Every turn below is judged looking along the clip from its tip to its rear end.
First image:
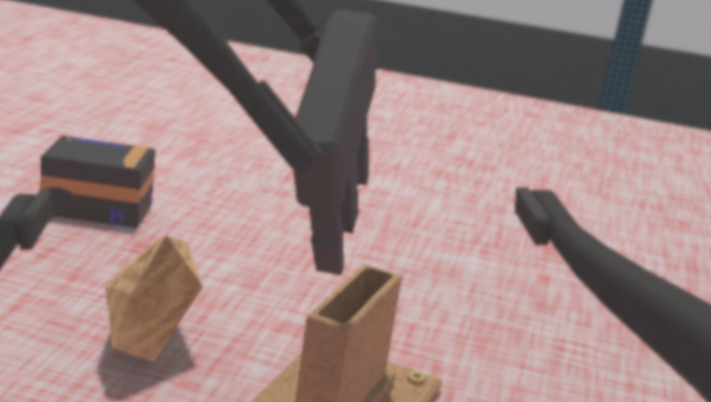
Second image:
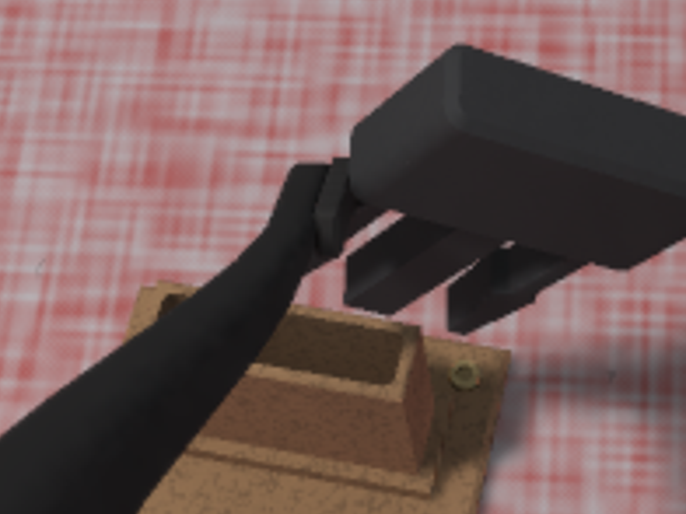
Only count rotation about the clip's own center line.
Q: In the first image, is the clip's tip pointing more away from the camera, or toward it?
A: away
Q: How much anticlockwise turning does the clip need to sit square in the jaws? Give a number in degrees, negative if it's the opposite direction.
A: -1
